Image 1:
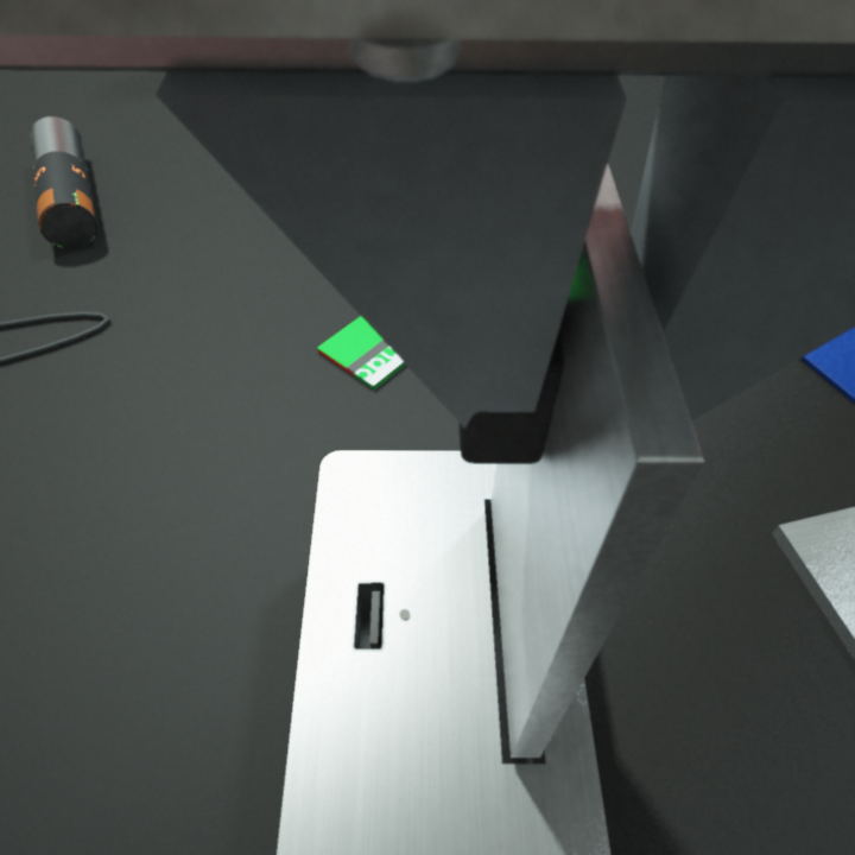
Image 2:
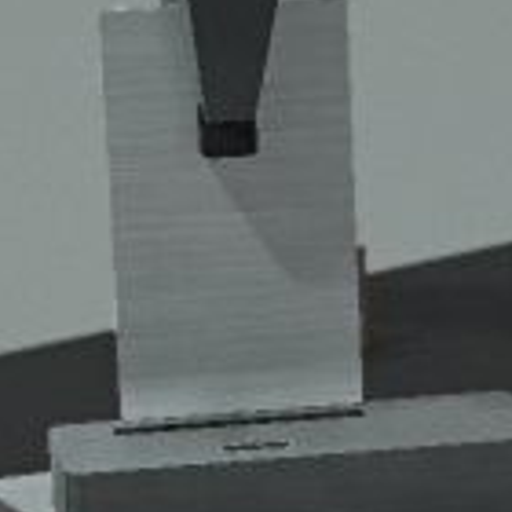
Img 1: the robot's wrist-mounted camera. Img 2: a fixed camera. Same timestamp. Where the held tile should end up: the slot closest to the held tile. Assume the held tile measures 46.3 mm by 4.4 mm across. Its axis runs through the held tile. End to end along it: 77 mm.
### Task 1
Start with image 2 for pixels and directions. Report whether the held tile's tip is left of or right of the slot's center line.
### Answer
right
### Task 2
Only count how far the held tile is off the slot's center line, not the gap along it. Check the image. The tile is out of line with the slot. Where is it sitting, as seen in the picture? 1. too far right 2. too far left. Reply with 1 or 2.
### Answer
1
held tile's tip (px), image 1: (512, 613)
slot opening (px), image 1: (510, 614)
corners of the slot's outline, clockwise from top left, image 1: (483, 498), (517, 498), (546, 764), (502, 764)
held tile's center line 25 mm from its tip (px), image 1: (531, 541)
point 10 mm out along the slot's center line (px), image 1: (517, 589)
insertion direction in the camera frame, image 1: [-0.01, 0.63, 0.78]
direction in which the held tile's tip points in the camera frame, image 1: [-0.01, 0.63, 0.78]
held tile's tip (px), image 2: (242, 410)
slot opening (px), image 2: (238, 422)
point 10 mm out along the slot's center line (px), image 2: (235, 371)
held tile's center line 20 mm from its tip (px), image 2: (236, 307)
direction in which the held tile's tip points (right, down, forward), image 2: [0.06, 0.97, 0.25]
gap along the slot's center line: 2.3 mm
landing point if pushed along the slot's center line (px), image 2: (242, 422)
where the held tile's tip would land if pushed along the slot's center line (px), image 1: (511, 618)
